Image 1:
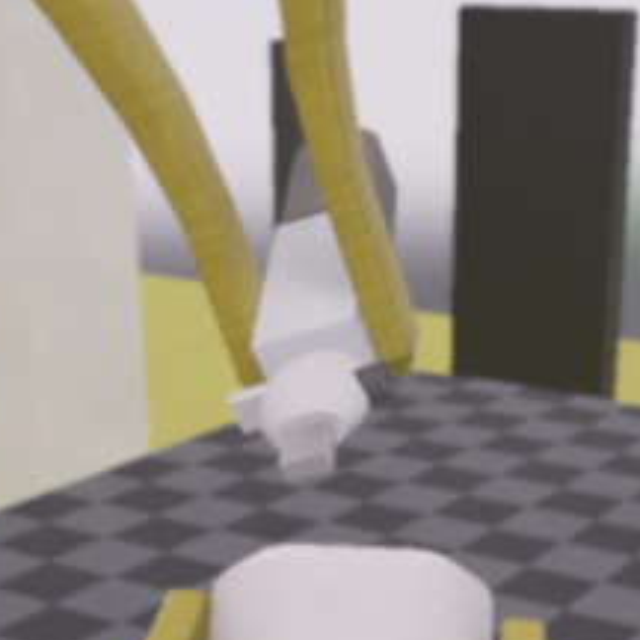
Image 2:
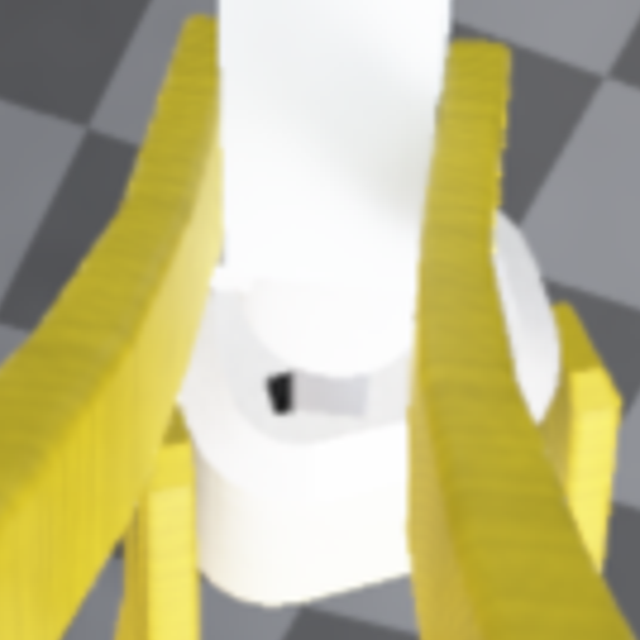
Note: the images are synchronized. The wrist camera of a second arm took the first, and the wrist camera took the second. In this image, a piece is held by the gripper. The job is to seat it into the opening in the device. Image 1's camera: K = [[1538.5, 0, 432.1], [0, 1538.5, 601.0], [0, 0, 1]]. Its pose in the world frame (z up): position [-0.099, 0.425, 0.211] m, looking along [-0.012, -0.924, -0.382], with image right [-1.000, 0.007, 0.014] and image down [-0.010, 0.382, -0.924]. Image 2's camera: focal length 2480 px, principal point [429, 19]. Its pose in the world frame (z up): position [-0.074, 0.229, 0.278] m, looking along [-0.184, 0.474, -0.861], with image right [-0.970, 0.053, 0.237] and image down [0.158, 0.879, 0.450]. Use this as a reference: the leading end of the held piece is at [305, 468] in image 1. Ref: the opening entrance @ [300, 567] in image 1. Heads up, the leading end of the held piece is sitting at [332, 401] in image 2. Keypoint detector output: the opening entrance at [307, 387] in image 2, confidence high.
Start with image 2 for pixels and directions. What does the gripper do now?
Tilt the piece's back end 7° right and 19° closer to the camera, pivoting on its tip. Roll it 23° counterclockwise, as seen from its back end. Move the piece 1 mm left and 3 mm farther from the camera. Then push it straight in.
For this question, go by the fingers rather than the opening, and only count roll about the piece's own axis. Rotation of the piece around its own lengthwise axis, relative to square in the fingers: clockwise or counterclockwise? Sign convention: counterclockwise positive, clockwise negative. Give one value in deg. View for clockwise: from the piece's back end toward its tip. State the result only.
0
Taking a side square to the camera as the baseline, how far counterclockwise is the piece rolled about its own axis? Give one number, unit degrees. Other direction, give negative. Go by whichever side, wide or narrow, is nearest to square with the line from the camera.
-6
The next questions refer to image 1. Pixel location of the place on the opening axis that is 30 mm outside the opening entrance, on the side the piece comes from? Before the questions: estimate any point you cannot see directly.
[315, 274]
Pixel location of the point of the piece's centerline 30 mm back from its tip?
[331, 285]
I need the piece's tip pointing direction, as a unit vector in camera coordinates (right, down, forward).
[-0.02, 0.64, -0.77]
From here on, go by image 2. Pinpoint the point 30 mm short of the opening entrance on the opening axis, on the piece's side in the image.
[347, 197]
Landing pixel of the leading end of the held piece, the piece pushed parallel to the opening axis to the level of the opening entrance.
[323, 438]
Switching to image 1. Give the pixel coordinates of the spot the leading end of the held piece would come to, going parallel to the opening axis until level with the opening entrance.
[301, 547]
